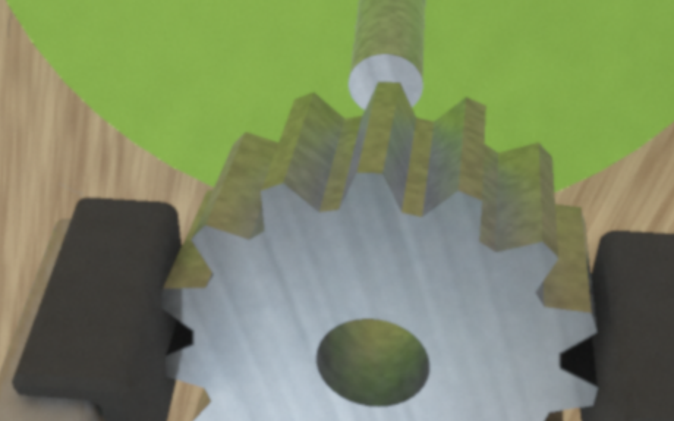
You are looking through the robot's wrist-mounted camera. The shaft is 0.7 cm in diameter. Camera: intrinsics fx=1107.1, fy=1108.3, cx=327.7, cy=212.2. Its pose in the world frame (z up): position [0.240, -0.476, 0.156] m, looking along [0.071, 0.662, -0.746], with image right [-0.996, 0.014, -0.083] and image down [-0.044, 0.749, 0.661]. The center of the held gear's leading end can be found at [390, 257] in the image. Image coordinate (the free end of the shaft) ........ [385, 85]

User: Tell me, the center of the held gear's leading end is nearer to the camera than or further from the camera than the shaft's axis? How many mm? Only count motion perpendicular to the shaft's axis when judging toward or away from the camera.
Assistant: Nearer, 2 mm

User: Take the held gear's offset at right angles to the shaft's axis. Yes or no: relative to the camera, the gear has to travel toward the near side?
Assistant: No

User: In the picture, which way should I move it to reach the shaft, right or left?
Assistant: left

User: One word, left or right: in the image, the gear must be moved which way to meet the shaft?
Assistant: left

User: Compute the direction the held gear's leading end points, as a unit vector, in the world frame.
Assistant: [-0.06, 0.15, -0.99]

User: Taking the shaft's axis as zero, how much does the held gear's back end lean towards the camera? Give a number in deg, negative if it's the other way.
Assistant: 9

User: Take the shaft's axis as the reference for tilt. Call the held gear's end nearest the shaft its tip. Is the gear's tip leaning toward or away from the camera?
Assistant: It's leaning away from the camera.

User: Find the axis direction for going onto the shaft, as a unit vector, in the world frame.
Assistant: [0.00, 0.00, -1.00]

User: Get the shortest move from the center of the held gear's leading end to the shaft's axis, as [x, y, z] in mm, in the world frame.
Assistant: [1.4, 1.6, 0.0]
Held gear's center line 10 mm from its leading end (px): [376, 340]
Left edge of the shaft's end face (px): [348, 83]
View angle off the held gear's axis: 35°
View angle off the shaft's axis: 35°
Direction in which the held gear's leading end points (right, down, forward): [0.14, -0.54, 0.83]
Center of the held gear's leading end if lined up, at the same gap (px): [371, 271]
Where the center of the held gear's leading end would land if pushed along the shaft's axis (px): [400, 72]
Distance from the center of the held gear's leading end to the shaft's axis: 2 mm
